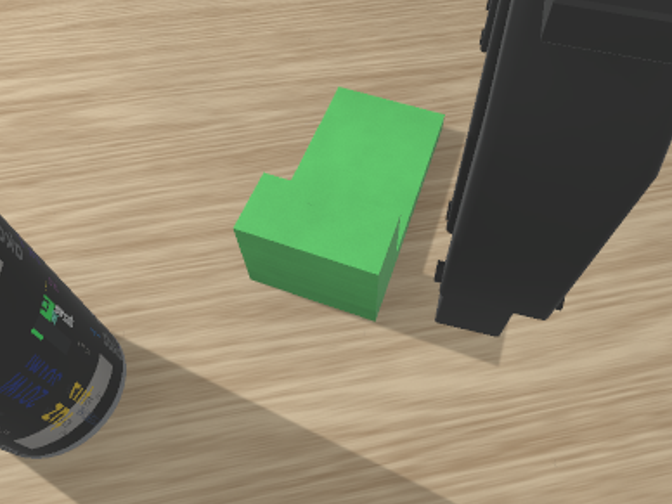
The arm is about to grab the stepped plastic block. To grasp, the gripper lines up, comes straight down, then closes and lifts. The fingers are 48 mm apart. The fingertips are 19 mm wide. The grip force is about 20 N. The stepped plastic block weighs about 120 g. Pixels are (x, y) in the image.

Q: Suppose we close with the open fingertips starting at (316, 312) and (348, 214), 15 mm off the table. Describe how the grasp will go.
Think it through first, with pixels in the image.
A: Way in: clear.
The fingers overlap it by 32 mm from their tips.
Width at the pads: 28 mm
Once gripped, the pads press on it head-on.
Weight: about 120 g
Center of mass: (341, 210), 25 mm horizontally from the middle of where it's gripped
The pads can hold that.
Answer: It's held firmly, and lifts cleanly.
